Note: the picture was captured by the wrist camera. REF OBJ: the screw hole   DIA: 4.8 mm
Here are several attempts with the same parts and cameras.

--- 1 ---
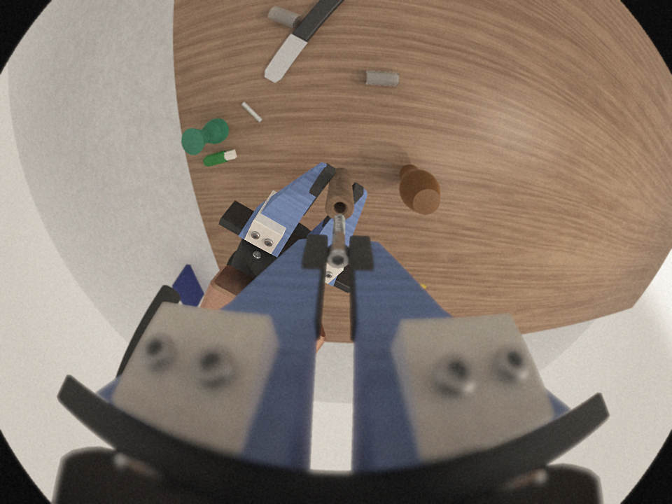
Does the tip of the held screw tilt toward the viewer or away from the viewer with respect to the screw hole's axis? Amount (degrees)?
0 degrees

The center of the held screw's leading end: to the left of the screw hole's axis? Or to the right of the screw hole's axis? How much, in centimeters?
0.00 cm

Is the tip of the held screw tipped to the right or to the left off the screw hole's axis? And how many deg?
0 degrees
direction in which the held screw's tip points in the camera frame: [0.03, -0.58, 0.81]
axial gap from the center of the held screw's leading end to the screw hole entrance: 0.86 cm

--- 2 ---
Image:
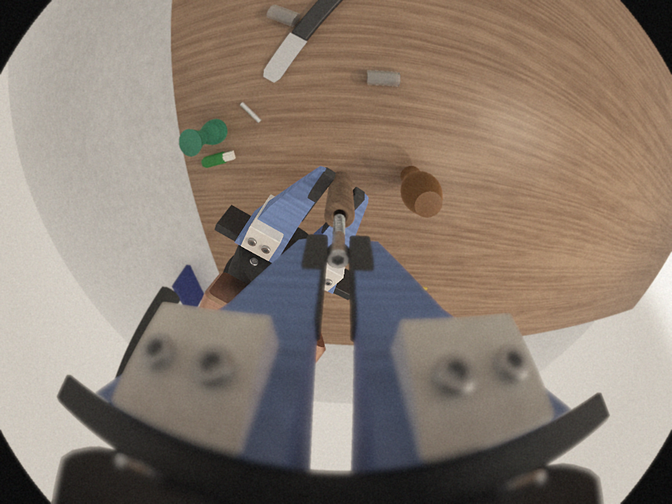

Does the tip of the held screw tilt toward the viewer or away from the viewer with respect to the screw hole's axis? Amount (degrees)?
0 degrees

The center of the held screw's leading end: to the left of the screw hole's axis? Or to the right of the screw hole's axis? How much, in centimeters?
0.00 cm

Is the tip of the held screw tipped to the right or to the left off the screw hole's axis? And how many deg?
0 degrees
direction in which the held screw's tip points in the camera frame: [0.03, -0.58, 0.81]
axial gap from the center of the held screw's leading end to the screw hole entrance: 0.25 cm
